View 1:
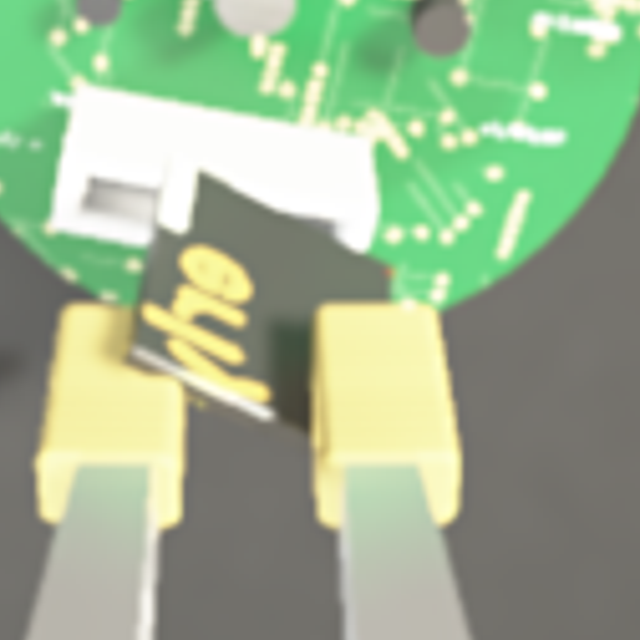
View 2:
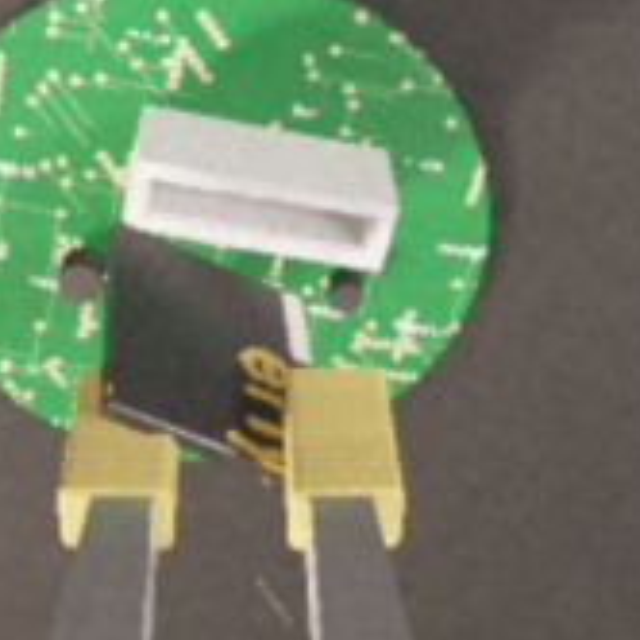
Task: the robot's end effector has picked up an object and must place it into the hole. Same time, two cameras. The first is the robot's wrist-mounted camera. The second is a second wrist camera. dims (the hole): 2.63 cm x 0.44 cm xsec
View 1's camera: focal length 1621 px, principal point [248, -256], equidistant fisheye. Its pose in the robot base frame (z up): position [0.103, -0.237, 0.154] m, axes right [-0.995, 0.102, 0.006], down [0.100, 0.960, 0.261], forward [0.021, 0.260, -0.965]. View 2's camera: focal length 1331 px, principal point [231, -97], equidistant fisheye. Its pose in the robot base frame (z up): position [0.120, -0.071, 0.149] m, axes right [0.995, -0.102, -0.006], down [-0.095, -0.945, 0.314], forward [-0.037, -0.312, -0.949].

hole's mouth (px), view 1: [213, 218]
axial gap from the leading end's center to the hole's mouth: 5 mm
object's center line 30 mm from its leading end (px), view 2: [217, 441]
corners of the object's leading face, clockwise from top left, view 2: [116, 215], [299, 297], [290, 310], [107, 229]
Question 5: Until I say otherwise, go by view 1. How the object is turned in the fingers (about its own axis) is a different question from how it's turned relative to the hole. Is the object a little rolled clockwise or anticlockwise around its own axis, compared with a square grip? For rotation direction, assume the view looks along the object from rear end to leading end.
clockwise
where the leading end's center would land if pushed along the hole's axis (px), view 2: [206, 240]
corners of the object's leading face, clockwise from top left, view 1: [174, 151], [392, 264], [381, 279], [163, 167]
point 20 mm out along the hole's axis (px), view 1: [210, 336]
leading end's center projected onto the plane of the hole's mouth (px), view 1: [278, 189]
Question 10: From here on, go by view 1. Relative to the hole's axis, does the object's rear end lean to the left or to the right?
left
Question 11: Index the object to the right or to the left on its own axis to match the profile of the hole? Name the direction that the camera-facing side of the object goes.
left
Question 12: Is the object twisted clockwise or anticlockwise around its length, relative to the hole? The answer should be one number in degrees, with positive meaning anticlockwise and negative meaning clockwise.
-18
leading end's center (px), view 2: [205, 265]
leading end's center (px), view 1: [279, 217]
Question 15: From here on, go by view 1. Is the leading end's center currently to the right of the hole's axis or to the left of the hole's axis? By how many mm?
right, 6 mm
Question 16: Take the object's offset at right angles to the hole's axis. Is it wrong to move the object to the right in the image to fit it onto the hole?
Yes
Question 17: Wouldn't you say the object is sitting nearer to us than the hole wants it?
Yes
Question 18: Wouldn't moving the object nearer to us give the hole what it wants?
No
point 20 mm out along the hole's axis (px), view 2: [263, 318]
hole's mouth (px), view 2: [260, 217]
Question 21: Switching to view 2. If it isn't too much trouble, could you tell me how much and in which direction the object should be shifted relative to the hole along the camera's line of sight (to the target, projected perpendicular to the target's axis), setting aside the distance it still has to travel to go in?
3 mm toward the camera
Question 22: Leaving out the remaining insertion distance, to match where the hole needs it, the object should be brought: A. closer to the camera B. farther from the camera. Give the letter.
A
